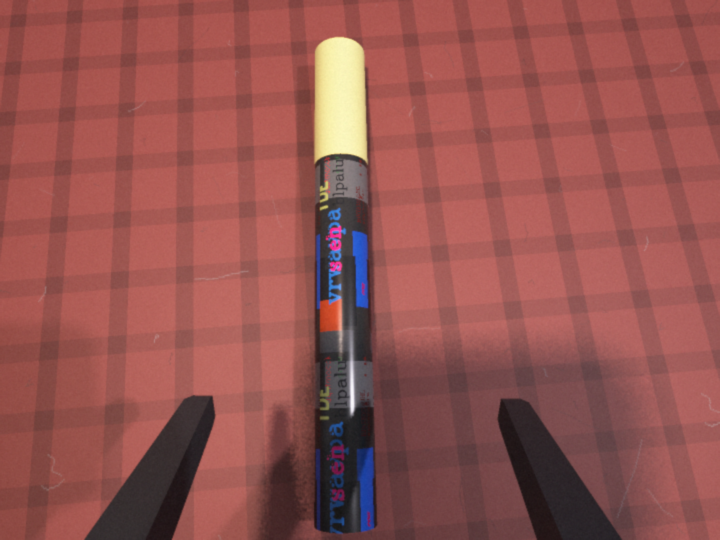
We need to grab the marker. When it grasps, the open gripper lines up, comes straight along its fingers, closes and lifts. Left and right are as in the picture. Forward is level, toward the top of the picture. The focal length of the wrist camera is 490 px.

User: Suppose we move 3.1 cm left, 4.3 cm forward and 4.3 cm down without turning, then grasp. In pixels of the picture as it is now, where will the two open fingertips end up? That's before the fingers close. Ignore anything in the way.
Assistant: [161, 249] and [340, 251]

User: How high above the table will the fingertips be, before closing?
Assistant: 0.9 cm

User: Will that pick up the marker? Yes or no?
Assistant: No

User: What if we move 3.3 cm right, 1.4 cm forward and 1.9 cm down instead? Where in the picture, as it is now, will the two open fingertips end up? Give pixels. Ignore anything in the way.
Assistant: [389, 343] and [617, 345]

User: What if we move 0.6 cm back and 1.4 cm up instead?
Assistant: [183, 445] and [527, 449]

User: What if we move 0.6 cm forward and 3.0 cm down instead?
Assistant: [250, 378] and [462, 380]

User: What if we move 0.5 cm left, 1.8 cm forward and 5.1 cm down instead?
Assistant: [248, 339] and [427, 341]

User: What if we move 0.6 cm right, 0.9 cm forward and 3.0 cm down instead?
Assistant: [274, 367] and [486, 369]

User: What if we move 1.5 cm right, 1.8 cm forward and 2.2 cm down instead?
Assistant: [312, 324] and [532, 326]

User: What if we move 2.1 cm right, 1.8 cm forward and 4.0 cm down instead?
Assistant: [339, 334] and [531, 336]
